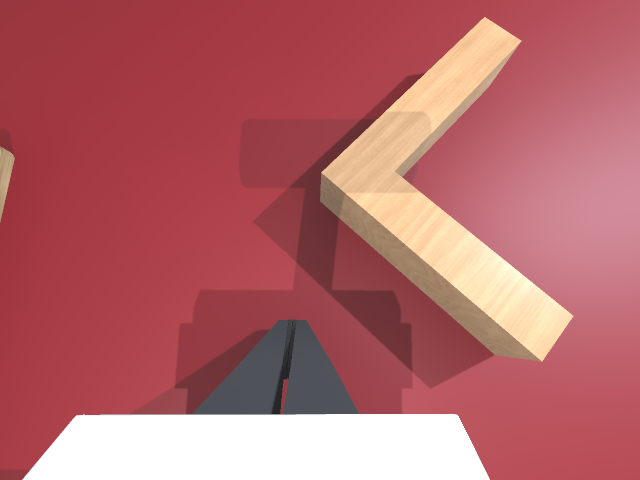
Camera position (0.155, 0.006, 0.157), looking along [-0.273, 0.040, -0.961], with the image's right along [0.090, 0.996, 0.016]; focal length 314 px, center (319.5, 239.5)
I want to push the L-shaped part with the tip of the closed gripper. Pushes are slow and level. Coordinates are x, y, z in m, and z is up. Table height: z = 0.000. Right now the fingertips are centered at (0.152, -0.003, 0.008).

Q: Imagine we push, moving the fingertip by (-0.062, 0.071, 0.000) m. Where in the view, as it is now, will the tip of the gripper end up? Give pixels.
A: (421, 188)

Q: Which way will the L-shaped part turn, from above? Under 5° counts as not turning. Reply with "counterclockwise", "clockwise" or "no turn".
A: no turn
